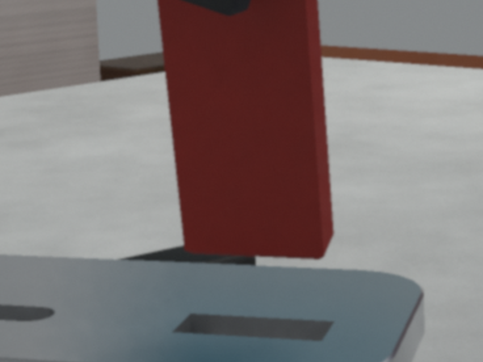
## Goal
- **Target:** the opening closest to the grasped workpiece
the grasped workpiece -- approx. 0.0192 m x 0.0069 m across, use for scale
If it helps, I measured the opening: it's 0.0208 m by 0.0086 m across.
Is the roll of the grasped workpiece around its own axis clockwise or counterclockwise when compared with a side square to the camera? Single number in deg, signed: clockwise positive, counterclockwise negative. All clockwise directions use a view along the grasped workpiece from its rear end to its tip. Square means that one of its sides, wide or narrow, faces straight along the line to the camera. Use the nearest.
16.1

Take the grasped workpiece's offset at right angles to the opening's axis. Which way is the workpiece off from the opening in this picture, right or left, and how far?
Right, 1.2 mm

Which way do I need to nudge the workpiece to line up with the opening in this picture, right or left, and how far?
Left, 1.2 mm

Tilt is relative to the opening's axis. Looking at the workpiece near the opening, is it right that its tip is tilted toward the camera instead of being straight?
No

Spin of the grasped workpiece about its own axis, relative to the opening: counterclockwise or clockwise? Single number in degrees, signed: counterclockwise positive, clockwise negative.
0.0

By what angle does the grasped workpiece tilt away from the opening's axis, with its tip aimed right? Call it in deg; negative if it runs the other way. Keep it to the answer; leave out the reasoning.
2.7

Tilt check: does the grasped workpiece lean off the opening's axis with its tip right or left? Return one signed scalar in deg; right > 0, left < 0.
2.7

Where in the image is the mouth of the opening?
(253, 326)

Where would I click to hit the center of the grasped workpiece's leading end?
(259, 247)

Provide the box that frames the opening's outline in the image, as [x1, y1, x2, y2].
[171, 313, 334, 341]

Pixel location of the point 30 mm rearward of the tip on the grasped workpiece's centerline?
(241, 38)

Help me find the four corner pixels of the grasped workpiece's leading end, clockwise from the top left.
(203, 236), (326, 242), (319, 259), (193, 253)

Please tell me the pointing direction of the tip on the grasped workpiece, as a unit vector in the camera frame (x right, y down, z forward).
[0.10, 0.94, 0.32]

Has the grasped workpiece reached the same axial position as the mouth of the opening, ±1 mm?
no

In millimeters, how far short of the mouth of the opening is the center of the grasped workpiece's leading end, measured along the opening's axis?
11.2 mm

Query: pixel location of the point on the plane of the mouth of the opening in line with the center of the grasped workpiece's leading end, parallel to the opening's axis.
(262, 327)

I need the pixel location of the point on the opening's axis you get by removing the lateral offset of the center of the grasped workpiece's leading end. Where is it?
(250, 247)
